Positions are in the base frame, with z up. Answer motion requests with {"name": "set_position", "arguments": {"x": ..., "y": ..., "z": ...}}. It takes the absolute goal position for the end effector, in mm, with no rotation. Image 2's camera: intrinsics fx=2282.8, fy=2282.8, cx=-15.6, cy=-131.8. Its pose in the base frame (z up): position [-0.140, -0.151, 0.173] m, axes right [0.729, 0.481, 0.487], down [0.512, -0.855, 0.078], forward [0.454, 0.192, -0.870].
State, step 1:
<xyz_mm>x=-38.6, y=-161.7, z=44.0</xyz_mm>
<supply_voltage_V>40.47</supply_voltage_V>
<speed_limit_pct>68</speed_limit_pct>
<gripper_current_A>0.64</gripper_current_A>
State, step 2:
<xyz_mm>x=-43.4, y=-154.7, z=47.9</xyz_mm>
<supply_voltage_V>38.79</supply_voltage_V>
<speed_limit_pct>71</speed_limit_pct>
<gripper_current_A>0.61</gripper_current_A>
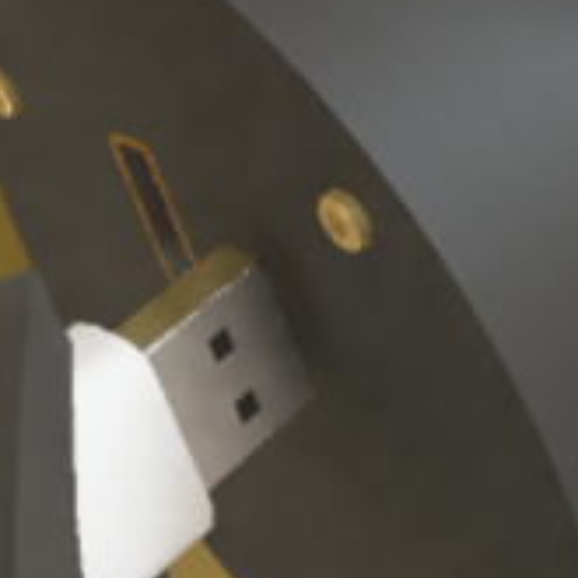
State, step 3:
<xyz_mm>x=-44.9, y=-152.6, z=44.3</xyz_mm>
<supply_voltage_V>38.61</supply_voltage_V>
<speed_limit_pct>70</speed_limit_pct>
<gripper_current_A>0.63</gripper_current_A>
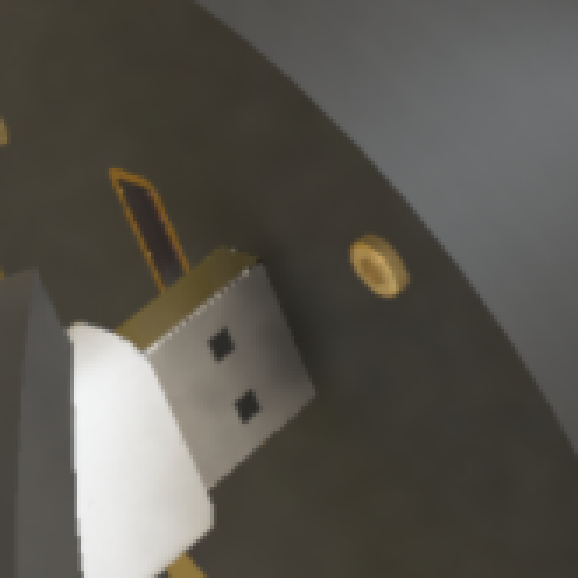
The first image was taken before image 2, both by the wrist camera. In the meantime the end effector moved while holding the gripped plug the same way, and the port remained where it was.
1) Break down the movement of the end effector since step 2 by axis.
x=-1.5, y=2.1, z=-3.6
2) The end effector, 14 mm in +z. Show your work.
Now at x=-44.9, y=-152.6, z=44.3
Move by x=0.0, y=0.0, z=14.0
x: -44.9 + 0.0 = -44.9
y: -152.6 + 0.0 = -152.6
z: 44.3 + 14.0 = 58.3
Final answer: {"name": "set_position", "arguments": {"x": -44.9, "y": -152.6, "z": 58.3}}
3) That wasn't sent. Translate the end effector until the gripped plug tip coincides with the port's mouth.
{"name": "set_position", "arguments": {"x": -44.6, "y": -150.9, "z": 28.7}}
